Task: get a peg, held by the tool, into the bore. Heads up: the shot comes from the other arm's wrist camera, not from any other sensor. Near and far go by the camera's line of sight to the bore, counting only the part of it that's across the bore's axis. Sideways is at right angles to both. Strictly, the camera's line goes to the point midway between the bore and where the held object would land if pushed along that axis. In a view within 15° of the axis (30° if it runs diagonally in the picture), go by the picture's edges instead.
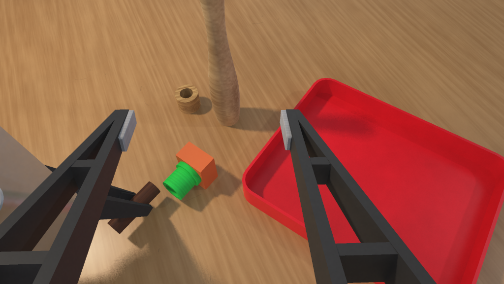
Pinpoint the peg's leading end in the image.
(154, 186)
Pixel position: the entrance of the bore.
(172, 191)
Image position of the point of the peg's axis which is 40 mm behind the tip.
(118, 223)
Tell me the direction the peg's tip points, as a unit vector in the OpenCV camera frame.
[0.60, -0.68, 0.42]
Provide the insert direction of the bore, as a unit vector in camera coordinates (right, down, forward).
[0.60, -0.68, 0.42]
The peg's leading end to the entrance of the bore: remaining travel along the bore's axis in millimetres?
6 mm
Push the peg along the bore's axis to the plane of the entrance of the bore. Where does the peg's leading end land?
(159, 181)
